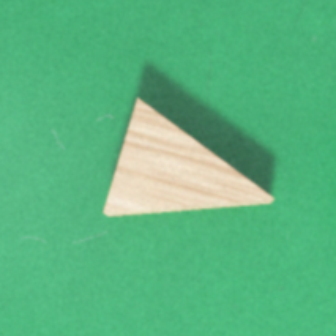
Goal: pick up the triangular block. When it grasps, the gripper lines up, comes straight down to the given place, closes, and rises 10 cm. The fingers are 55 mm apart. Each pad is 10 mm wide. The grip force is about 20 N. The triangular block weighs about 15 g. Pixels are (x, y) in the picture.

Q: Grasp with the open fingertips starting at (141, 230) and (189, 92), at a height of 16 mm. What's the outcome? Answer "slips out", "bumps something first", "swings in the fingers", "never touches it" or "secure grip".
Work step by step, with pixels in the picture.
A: Way in: clear.
The fingers overlap it by 3 mm from their tips.
Width at the pads: 34 mm
Once gripped, the pads press on it about 20° from head-on.
Weight: about 15 g
Center of mass: (172, 172), 4 mm horizontally from the middle of where it's gripped
The pads can hold that.
Answer: secure grip
